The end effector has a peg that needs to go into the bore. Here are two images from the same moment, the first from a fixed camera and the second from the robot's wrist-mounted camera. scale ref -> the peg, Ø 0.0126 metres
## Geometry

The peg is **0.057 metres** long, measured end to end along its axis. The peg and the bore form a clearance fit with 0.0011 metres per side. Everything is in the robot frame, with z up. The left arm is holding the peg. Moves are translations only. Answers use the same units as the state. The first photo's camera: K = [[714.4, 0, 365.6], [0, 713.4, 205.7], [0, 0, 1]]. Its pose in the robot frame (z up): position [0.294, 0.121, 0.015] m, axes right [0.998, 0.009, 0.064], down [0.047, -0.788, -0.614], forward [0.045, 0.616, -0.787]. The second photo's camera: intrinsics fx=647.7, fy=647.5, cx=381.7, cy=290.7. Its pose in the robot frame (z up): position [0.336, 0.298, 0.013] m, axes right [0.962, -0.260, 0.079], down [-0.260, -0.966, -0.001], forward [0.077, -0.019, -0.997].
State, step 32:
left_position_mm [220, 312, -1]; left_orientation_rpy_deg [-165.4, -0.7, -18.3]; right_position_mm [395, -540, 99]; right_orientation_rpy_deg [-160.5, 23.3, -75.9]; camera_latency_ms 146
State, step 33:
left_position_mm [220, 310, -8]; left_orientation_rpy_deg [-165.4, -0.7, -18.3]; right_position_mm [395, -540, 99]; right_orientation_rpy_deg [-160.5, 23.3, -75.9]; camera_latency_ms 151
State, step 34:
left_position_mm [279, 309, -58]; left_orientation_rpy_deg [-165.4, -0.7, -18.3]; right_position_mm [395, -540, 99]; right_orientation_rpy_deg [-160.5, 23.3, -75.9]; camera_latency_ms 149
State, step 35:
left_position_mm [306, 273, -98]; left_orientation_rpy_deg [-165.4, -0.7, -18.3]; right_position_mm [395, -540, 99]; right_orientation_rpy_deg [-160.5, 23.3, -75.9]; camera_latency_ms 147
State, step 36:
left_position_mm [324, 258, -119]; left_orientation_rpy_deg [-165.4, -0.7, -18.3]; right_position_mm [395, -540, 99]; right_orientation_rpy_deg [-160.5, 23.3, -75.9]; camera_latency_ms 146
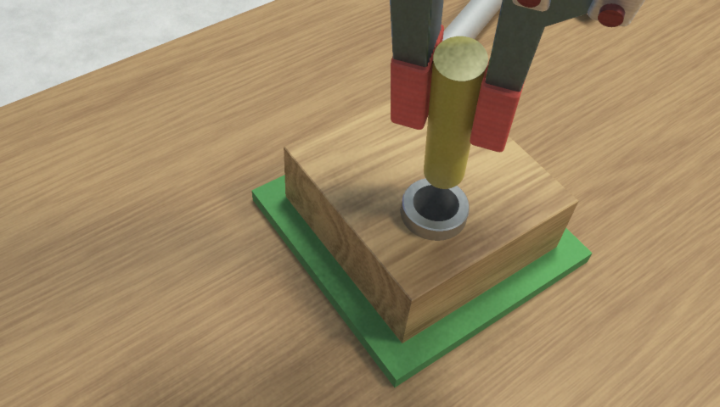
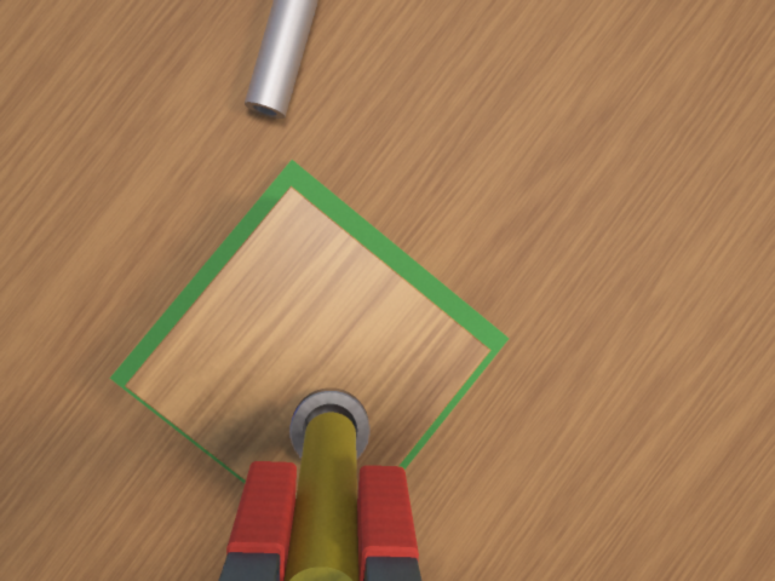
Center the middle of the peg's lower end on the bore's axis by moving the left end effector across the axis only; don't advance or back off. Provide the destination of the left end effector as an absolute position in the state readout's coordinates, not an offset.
[323, 256, -119]
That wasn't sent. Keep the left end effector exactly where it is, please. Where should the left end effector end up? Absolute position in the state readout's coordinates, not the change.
[324, 258, -119]
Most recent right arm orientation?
[-160.5, 23.3, -75.9]
